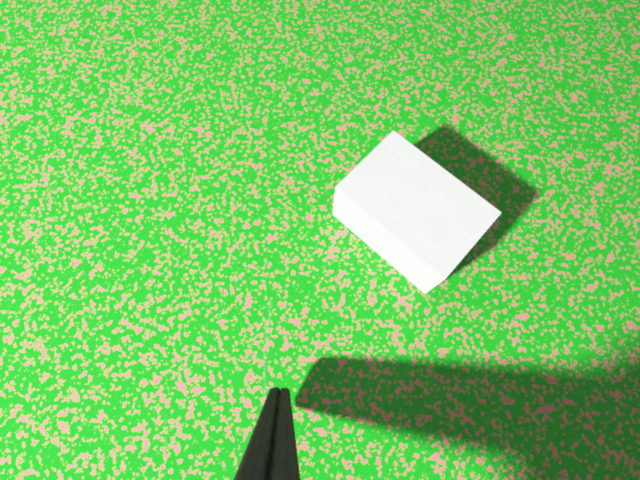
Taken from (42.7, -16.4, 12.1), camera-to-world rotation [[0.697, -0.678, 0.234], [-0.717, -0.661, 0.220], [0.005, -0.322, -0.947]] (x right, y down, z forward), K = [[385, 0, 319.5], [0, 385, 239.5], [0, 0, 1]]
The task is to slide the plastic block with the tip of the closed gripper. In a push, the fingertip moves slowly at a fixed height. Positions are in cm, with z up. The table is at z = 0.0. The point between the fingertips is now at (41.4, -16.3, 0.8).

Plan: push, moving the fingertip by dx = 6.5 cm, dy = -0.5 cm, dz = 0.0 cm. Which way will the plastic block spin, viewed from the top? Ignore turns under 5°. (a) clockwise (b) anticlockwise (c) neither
b

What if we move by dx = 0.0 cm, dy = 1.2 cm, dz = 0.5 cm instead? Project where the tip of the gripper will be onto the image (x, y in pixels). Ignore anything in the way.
(247, 368)
